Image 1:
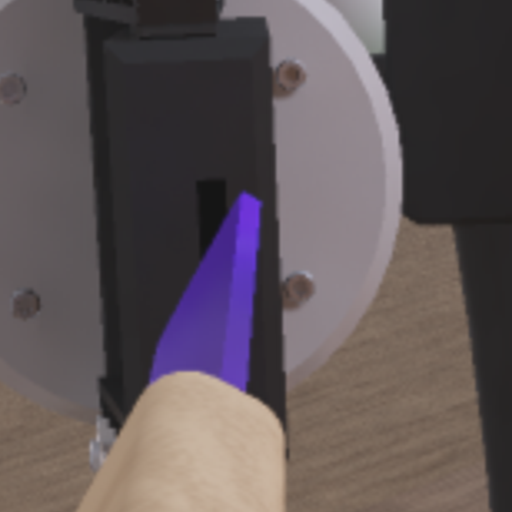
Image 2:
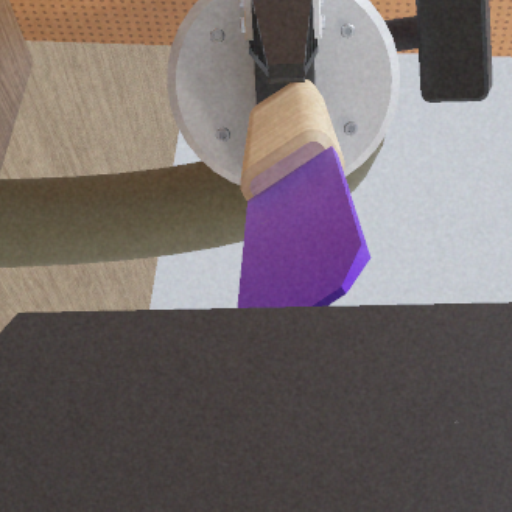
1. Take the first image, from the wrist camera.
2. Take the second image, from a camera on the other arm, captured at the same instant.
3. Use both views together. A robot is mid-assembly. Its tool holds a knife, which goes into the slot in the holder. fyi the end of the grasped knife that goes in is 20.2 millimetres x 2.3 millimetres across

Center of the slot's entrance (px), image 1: (215, 266)
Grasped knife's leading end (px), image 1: (211, 254)
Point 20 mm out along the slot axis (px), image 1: (212, 295)
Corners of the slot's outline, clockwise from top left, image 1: (196, 180), (225, 178), (233, 351), (205, 352)
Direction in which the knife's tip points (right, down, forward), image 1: [-0.01, -0.30, 0.95]
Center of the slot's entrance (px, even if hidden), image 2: (264, 366)
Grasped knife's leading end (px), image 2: (305, 315)
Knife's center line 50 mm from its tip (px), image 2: (295, 206)
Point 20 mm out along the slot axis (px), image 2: (281, 294)
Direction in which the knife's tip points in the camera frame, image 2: [0.10, 0.18, -0.98]
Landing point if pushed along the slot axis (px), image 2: (296, 366)
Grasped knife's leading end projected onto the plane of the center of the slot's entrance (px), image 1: (213, 237)
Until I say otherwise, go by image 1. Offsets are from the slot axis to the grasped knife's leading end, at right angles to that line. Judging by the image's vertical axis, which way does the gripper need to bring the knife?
Down
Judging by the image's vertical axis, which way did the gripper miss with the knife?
Up
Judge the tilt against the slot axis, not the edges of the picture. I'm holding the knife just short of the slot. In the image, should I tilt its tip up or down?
Down
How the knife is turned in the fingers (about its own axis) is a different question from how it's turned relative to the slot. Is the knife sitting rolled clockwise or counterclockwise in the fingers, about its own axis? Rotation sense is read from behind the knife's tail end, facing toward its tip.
Clockwise
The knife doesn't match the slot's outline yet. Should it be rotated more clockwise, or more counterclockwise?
It should be rotated more counterclockwise.
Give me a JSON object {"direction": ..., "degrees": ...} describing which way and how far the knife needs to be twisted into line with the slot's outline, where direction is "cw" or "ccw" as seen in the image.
{"direction": "ccw", "degrees": 31}
